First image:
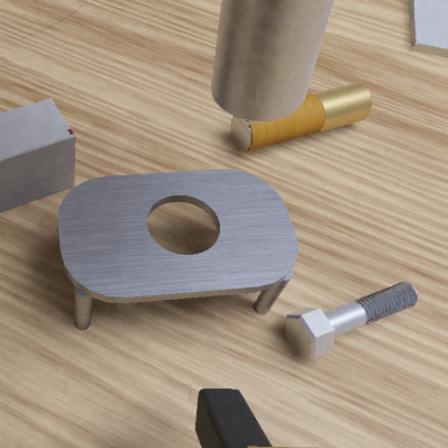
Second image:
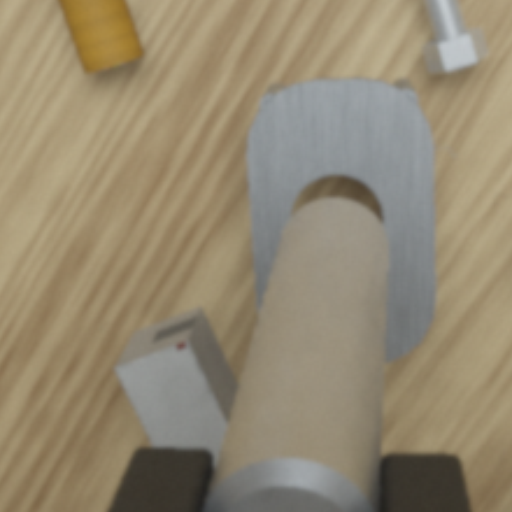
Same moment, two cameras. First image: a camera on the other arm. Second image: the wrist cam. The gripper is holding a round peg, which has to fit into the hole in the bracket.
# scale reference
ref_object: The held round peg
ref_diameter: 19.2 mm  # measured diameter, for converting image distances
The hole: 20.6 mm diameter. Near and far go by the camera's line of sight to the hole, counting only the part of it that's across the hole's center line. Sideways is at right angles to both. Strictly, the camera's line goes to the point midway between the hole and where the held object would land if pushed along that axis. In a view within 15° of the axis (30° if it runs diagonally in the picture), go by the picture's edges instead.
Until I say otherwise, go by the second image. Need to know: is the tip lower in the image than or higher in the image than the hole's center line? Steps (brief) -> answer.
Tip at (335, 244), hole at (337, 219)
Gap along the axis ≈ 45.3 mm
Pushed straight in, it lands at (338, 188)
Its miss has a component of 31.8 px toward the top of the picture
Scale that way ≈ 4.43 px/mm
Offset = 31.8 / 4.43 = 7.2 mm
Final answer: Higher

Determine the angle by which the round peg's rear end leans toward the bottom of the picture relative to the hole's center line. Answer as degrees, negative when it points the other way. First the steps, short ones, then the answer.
Tip at (335, 244)
50 mm back along its center line: (313, 384)
If it were straight, that would be at (329, 346)
The difference has a component of 39.0 px toward the bottom of the picture
At about 6.95 px/mm, that's 39.0 / 6.95 = 5.6 mm
Its rear end leans asin(5.6 / 50) = 6° that way, so its tip points toward the top of the picture
Final answer: +6

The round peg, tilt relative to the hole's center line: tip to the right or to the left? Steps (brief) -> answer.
Tip at (335, 244)
50 mm back along its center line: (313, 384)
If it were straight, that would be at (329, 346)
The difference has a component of 17.2 px to the left
At about 7.45 px/mm, that's 17.2 / 7.45 = 2.3 mm
Its rear end leans asin(2.3 / 50) = 3° that way, so its tip points to the right
Final answer: Right
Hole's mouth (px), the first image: (183, 224)
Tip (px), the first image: (256, 97)
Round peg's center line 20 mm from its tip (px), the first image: (274, 8)
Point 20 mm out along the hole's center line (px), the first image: (198, 176)
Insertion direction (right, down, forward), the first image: [-0.04, 0.52, 0.85]
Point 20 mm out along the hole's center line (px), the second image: (335, 244)
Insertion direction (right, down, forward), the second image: [-0.02, -0.26, 0.97]
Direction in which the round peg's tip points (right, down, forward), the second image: [0.03, -0.37, 0.93]
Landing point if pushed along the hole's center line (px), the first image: (209, 223)
